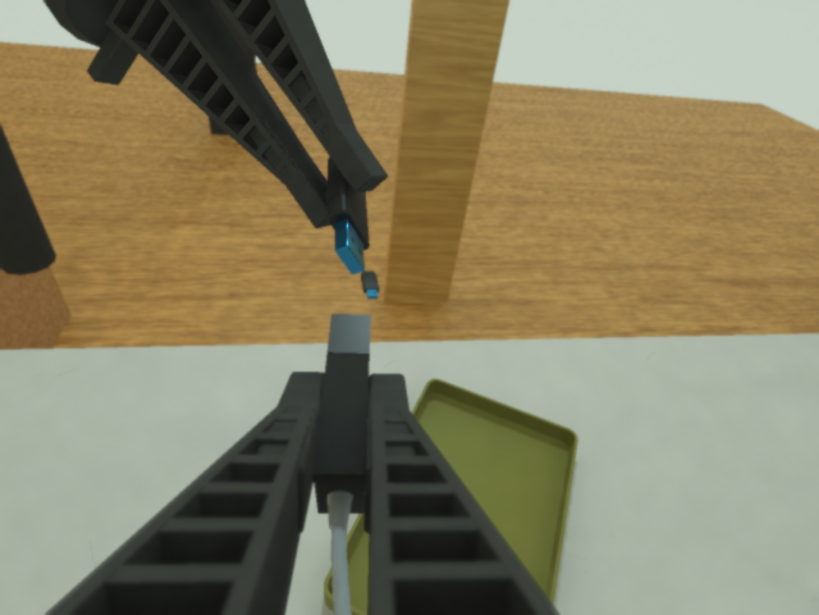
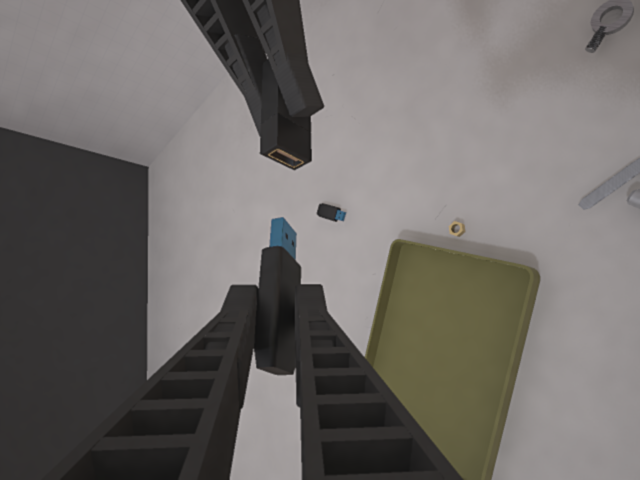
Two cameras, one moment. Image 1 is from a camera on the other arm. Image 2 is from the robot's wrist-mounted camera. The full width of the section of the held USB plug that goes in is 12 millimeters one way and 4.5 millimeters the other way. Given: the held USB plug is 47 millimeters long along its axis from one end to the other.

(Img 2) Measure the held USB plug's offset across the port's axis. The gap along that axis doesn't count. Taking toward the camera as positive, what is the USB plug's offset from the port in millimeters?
2.9 mm
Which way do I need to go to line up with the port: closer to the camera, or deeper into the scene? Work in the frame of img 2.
Deeper into the scene.
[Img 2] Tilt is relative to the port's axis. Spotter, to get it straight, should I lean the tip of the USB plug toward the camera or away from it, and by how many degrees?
Toward the camera, 8.4°
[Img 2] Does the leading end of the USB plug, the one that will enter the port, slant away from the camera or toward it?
away
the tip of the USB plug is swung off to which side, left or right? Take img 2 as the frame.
right
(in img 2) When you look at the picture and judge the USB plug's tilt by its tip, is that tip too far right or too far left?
The tip is too far right.
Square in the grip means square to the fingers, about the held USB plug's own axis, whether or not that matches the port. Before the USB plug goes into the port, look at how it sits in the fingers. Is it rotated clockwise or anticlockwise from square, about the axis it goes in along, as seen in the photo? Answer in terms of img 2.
It's rotated anticlockwise from square.
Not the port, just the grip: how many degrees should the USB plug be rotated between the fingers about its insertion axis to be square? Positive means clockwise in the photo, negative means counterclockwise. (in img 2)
22.2°
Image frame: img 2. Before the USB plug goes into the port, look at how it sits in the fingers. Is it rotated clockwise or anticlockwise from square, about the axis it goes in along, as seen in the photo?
It's rotated anticlockwise from square.
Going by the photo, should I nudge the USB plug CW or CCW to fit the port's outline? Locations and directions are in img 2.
Nudge it 25.1° CCW.
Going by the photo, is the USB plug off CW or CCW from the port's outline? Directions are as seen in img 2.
It's off 25.1° CW.
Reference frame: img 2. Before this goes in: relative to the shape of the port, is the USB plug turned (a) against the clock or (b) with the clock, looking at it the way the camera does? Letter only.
b
